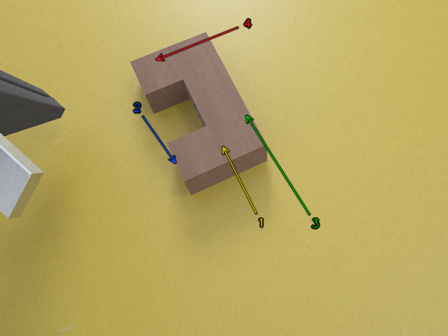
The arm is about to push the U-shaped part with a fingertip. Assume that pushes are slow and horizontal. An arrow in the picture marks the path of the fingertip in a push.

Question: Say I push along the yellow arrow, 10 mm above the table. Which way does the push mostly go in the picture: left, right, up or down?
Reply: up

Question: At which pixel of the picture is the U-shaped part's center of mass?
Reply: [203, 109]

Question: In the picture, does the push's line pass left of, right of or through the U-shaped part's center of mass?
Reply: Through it

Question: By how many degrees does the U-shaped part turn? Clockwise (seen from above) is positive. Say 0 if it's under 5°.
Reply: 0
